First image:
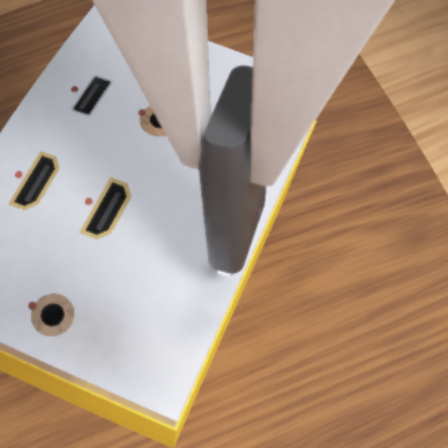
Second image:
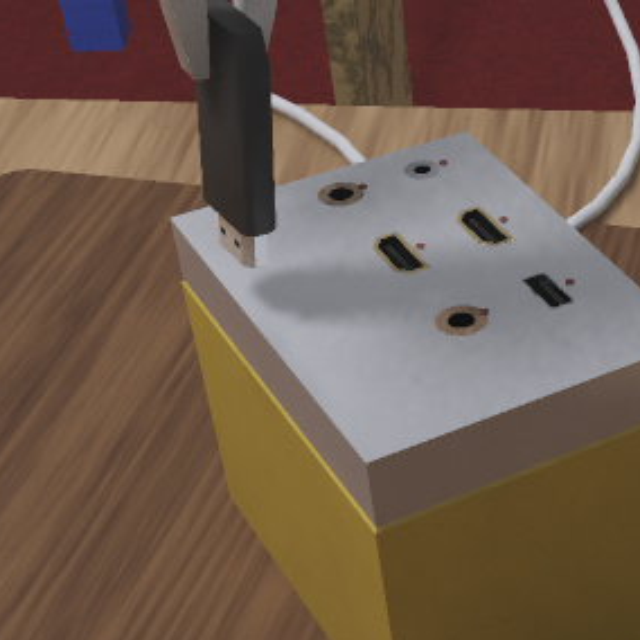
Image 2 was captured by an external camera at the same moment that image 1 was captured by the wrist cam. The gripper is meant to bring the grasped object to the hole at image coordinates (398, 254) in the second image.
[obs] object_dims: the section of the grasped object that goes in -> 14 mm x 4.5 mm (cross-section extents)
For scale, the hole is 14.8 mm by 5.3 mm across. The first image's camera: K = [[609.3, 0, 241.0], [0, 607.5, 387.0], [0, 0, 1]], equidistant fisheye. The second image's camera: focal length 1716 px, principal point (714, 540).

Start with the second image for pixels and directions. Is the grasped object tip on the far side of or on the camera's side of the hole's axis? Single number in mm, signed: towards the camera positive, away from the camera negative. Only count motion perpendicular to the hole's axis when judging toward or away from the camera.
9.8
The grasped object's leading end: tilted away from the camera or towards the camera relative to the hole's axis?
Towards
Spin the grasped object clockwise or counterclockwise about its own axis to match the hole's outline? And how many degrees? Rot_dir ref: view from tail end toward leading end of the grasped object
Clockwise, 6°
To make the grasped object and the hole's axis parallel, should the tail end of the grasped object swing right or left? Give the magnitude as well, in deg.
Left, 7°
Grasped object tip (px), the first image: (237, 249)
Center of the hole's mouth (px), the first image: (108, 209)
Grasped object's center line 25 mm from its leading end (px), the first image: (237, 191)
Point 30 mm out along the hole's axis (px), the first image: (96, 144)
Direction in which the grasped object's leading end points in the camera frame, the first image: [-0.01, 0.22, 0.98]
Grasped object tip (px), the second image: (241, 253)
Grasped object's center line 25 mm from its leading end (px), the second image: (235, 142)
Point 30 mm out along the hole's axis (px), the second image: (382, 130)
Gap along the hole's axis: 11.0 mm
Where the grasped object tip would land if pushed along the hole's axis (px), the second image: (250, 297)
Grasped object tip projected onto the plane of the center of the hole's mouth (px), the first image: (232, 266)
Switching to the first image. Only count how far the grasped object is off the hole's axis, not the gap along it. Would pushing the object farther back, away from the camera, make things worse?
No
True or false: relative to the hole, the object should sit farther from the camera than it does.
True
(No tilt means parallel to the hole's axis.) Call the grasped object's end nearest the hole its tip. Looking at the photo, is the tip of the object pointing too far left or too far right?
It's pointing too far right.
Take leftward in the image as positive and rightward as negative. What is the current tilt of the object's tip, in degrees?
-7°
